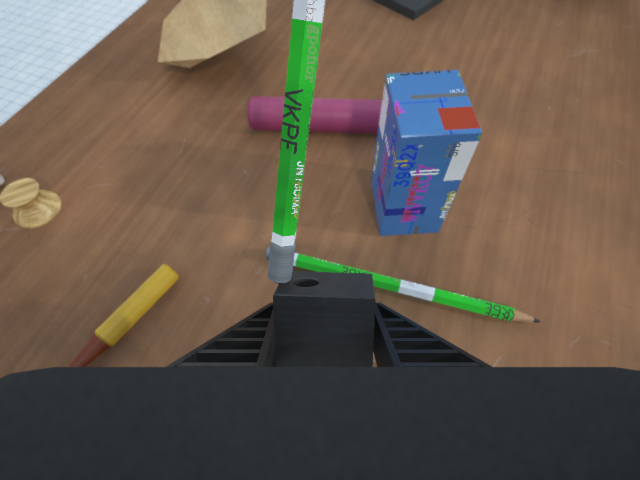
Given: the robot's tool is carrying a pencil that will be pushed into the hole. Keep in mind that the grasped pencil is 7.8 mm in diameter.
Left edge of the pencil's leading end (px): [270, 277]
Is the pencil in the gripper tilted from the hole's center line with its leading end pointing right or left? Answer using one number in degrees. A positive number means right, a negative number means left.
-7
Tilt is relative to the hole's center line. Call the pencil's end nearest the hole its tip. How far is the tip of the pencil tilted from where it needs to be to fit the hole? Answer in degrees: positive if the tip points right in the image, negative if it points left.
-7°
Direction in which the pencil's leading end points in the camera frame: [-0.14, 0.86, 0.49]
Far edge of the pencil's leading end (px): [279, 273]
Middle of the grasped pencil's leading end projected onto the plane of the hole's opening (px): [279, 282]
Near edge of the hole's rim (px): [306, 286]
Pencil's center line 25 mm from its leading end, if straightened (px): [277, 202]
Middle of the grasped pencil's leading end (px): [279, 278]
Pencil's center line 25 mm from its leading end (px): [286, 209]
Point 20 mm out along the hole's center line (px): [305, 222]
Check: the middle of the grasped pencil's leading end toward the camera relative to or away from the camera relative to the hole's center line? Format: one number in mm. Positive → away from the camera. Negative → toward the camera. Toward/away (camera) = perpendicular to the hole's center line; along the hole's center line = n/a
-0.4
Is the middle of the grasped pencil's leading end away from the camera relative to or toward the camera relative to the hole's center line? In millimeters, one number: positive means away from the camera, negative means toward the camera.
-0.4
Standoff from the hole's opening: 1.4 mm
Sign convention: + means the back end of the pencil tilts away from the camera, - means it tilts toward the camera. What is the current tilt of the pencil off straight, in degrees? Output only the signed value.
-15
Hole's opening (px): [305, 281]
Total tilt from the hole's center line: 17°
